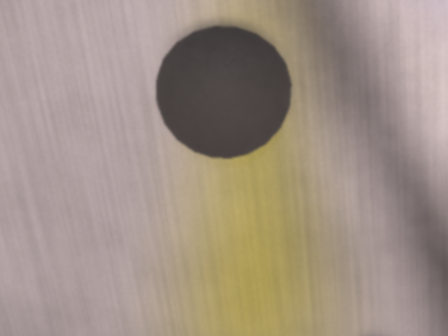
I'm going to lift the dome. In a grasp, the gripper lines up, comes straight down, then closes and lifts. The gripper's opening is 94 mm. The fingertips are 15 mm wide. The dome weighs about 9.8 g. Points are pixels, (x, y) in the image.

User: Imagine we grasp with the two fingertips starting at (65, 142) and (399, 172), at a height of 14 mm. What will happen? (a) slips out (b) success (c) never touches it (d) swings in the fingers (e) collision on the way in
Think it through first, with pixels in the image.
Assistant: Way in: clear.
The fingers overlap it by 5 mm from their tips.
They meet a corner or a slope.
That's too steep for friction to hold.
Answer: a
